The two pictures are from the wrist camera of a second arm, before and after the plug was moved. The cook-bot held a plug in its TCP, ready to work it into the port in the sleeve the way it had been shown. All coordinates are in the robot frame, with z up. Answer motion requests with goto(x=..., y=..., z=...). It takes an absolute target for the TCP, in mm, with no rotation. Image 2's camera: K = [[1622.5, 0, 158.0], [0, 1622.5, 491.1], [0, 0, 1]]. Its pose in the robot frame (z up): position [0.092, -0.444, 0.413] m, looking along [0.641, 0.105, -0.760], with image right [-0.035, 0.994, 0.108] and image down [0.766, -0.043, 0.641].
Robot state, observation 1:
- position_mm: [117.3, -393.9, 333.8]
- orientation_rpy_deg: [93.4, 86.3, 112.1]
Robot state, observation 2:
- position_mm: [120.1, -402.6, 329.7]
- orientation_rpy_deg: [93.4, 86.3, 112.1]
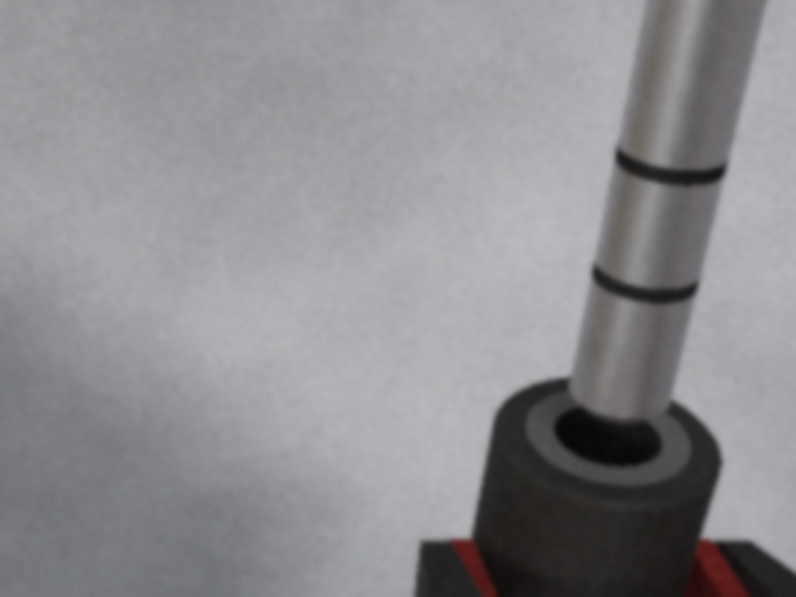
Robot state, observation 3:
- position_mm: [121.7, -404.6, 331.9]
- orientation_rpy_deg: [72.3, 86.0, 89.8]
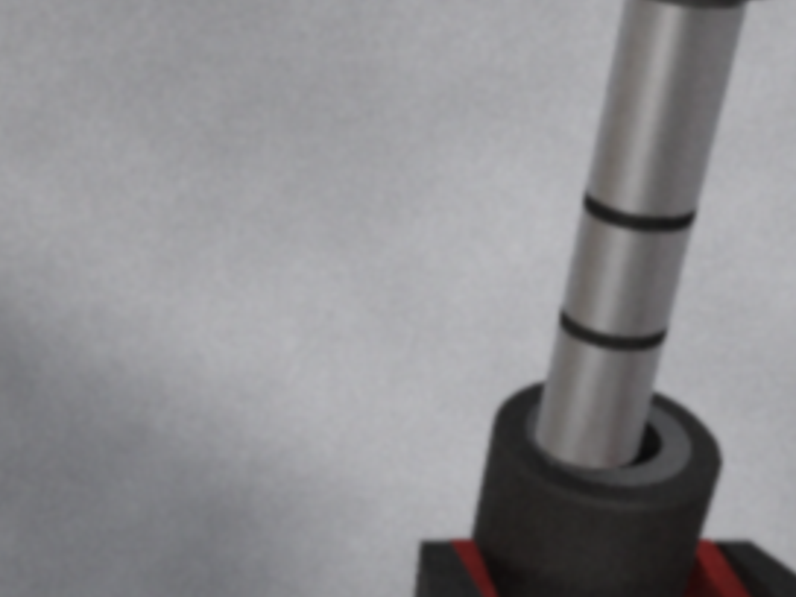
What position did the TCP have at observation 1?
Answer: [117.3, -393.9, 333.8]
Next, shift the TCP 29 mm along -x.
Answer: goto(x=92.7, y=-404.6, z=331.9)
